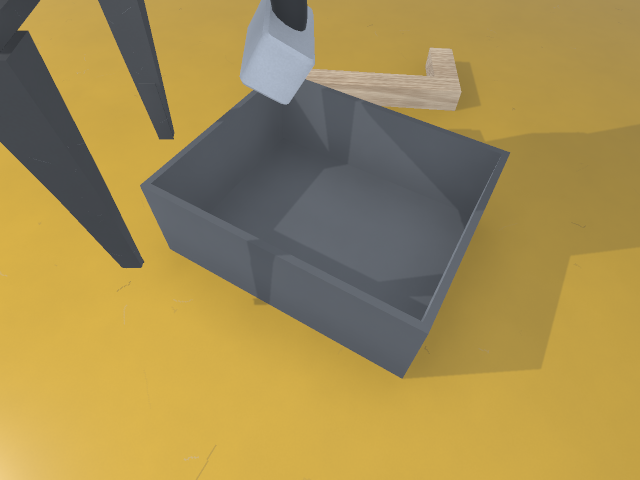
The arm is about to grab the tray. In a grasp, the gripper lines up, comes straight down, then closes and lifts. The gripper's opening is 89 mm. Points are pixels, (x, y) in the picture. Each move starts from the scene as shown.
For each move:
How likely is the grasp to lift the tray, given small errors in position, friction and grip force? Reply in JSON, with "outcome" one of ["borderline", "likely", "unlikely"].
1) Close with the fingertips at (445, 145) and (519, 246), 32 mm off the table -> {"outcome": "unlikely"}
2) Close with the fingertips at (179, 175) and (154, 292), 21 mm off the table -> {"outcome": "unlikely"}
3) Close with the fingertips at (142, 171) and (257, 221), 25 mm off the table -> {"outcome": "likely"}
